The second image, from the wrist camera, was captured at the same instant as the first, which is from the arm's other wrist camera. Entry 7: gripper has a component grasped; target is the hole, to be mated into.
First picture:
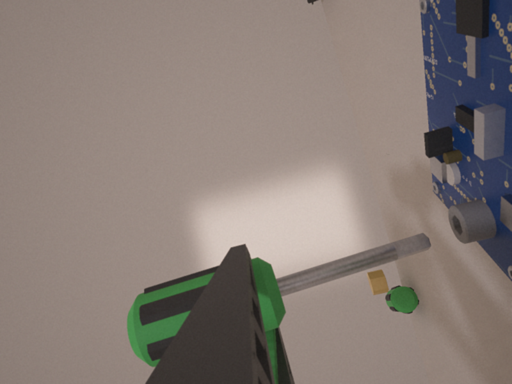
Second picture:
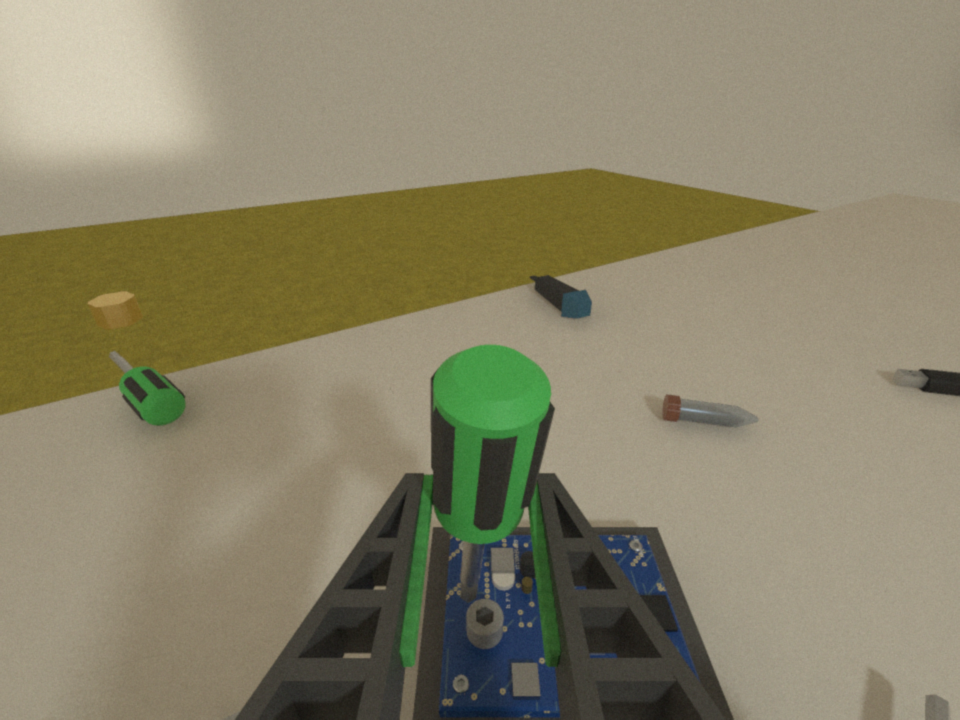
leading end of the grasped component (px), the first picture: (426, 241)
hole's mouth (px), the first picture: (456, 225)
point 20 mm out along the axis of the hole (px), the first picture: (381, 242)
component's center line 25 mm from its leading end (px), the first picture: (342, 267)
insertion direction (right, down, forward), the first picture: [0.95, -0.26, -0.15]
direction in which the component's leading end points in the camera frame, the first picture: [0.96, -0.29, 0.04]
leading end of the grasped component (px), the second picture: (468, 593)
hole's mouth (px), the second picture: (484, 615)
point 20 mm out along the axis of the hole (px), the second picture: (485, 571)
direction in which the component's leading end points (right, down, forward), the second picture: [-0.07, 0.76, 0.65]
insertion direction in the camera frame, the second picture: [0.00, 0.87, 0.50]
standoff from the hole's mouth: 7.6 mm
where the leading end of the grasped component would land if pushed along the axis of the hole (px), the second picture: (468, 609)
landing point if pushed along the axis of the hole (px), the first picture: (454, 234)
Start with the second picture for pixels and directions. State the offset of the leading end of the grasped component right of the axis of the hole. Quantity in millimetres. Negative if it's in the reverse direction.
-4.7
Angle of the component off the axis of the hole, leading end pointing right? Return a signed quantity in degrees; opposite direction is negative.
-4
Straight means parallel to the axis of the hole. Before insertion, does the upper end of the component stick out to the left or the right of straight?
right
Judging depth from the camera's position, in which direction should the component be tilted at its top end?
Away from the camera's position
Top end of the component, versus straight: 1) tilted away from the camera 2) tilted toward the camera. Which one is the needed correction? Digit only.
1
